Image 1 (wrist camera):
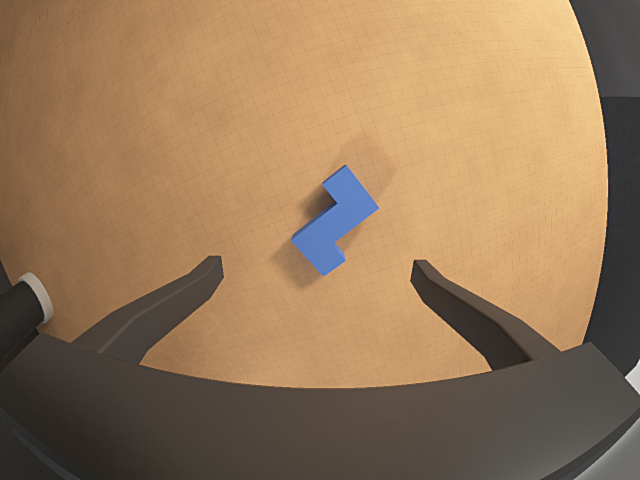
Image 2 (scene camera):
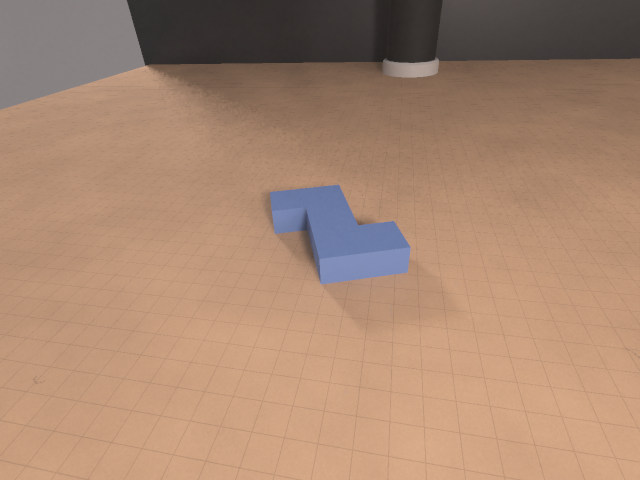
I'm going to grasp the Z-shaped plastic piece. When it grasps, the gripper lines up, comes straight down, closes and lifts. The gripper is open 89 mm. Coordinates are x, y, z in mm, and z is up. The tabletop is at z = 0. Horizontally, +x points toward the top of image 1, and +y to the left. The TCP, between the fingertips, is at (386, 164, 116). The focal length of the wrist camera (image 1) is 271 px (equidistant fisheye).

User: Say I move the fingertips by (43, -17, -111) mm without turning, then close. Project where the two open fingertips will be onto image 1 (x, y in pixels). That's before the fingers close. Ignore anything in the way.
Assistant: (284, 158) and (393, 162)

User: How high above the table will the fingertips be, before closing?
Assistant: 5 mm

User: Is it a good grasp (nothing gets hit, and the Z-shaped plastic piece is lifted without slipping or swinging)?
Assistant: No.

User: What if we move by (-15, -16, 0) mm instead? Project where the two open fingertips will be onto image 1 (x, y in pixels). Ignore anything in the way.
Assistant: (257, 295) and (436, 295)

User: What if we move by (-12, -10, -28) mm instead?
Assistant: (256, 265) and (409, 267)

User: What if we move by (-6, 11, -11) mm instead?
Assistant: (212, 268) and (384, 272)

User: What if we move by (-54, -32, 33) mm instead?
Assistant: (291, 402) and (467, 389)
